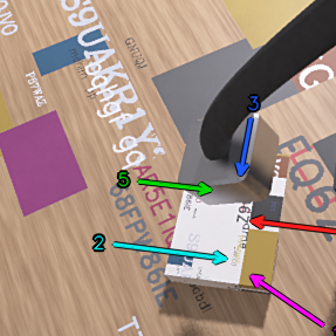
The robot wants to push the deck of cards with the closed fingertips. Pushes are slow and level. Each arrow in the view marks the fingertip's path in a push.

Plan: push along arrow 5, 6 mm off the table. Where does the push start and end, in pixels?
From (139, 181) to (209, 189)

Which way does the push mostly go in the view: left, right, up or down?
right

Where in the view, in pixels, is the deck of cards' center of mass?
(231, 216)

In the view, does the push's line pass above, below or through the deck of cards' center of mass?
Above it

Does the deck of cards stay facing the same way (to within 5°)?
No.
